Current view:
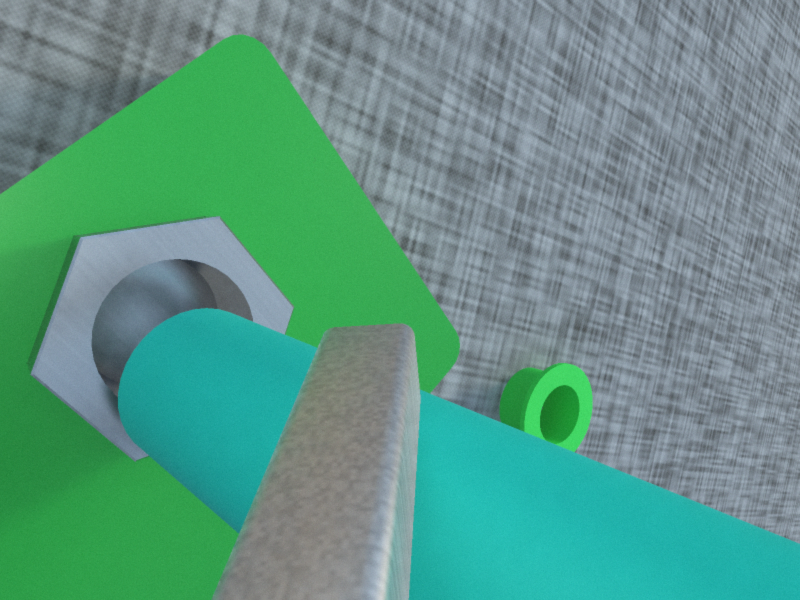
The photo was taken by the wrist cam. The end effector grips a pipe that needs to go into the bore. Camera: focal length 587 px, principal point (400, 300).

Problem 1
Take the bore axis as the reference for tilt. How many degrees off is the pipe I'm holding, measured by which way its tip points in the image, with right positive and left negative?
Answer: -11.1°
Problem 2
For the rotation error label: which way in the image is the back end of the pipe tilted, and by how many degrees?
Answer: Right, 11.1°
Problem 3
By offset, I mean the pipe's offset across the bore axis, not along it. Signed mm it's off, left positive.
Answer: -2 mm
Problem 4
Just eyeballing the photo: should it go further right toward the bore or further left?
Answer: It should go further left.
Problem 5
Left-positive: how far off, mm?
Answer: -2 mm
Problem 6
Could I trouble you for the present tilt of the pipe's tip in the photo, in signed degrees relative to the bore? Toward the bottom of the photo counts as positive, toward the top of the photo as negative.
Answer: -6.1°
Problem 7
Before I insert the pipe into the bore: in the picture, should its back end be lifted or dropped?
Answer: Lifted
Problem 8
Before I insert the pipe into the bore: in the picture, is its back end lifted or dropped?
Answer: Dropped
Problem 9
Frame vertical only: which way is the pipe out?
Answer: Toward the bottom
